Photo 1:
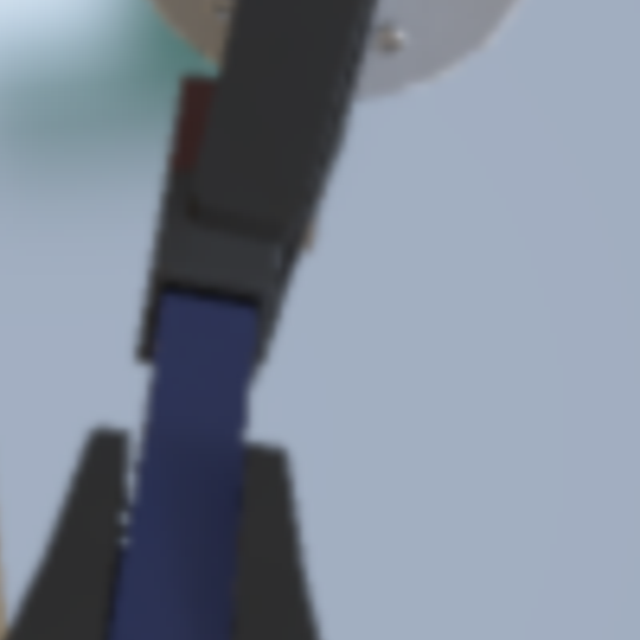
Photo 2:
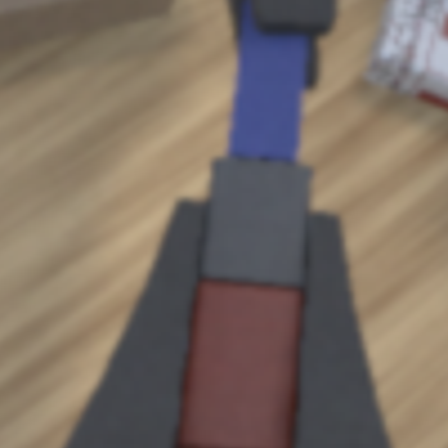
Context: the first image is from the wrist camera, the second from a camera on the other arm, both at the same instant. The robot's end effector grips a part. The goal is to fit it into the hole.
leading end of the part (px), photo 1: (203, 338)
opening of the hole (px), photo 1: (204, 328)
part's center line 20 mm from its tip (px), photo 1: (185, 490)
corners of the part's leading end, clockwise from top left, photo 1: (163, 293), (257, 309), (241, 380), (151, 365)
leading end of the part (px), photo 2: (260, 177)
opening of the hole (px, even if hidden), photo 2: (260, 186)
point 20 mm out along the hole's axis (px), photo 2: (272, 60)
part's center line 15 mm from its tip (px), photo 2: (269, 82)
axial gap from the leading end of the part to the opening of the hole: 1 mm
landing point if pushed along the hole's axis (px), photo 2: (259, 186)
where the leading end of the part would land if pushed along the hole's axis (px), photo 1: (204, 328)
